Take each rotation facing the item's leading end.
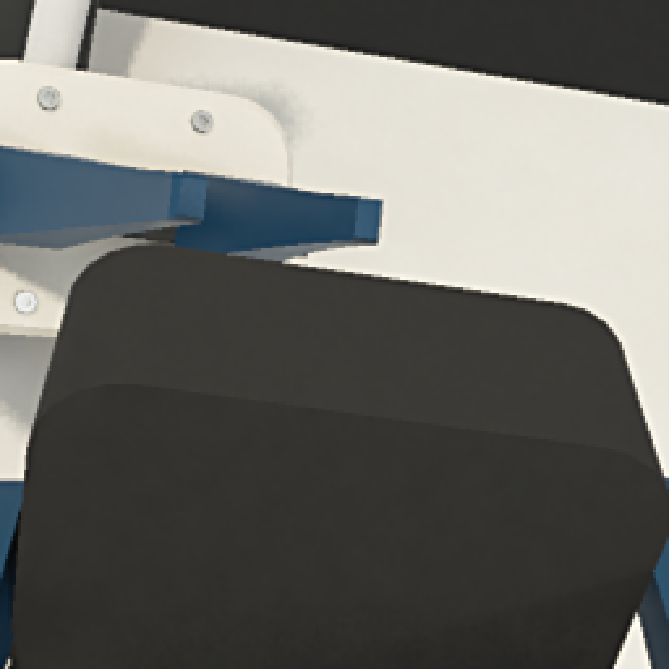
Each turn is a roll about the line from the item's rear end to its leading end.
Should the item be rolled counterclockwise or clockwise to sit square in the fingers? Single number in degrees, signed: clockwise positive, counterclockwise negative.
10
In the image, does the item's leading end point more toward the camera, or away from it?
Away
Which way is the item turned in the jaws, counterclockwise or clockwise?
Counterclockwise
